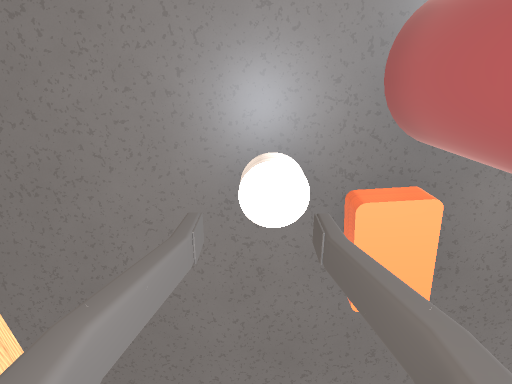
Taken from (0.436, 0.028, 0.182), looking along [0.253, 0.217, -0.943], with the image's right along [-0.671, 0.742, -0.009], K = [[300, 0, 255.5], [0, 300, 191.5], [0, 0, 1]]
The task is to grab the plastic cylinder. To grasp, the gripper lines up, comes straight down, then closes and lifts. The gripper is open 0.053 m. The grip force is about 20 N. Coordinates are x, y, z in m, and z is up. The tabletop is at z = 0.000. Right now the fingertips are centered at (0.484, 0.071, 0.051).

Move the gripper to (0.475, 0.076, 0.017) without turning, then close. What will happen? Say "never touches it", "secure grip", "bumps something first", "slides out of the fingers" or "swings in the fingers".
secure grip
